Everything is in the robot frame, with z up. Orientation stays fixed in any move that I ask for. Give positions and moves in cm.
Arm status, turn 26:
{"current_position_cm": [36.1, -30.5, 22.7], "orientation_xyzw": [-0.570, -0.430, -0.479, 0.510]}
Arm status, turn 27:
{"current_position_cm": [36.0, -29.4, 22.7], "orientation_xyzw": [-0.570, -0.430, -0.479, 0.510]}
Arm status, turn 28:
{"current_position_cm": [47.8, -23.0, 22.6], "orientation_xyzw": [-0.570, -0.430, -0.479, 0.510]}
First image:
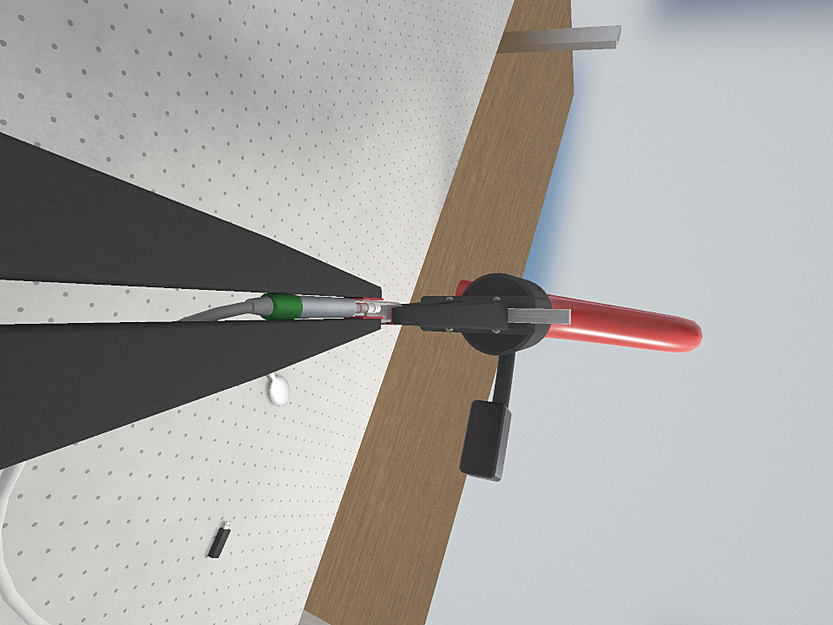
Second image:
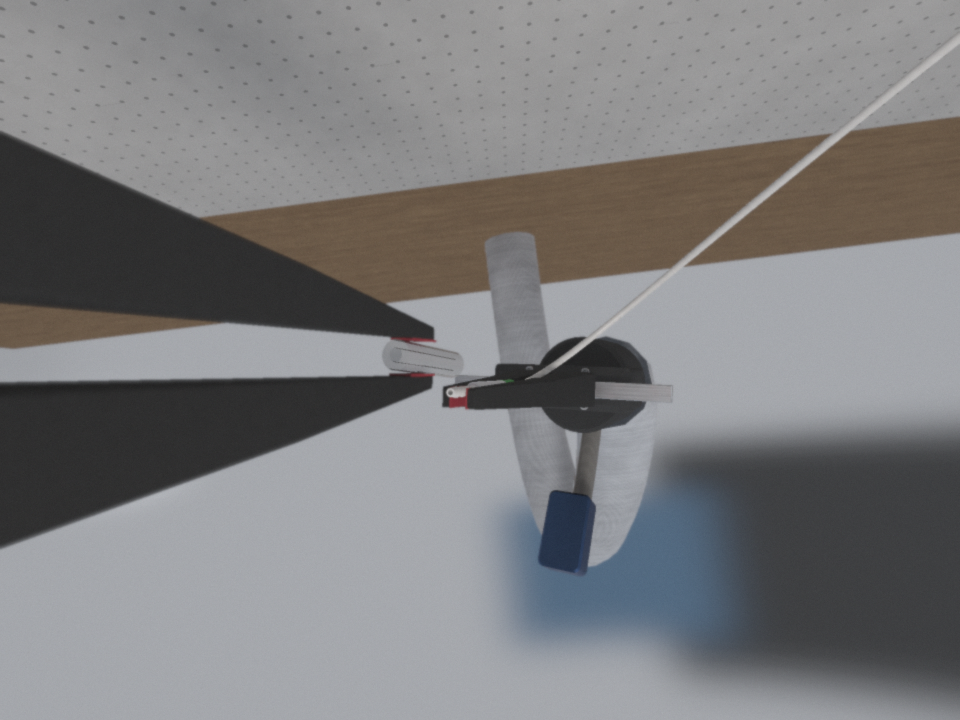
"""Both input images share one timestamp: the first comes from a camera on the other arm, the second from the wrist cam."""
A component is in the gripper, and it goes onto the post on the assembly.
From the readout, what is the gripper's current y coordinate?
-23.0 cm
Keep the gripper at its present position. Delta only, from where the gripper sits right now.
[0.0, 0.0, 0.0]
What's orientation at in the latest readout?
[-0.570, -0.430, -0.479, 0.510]
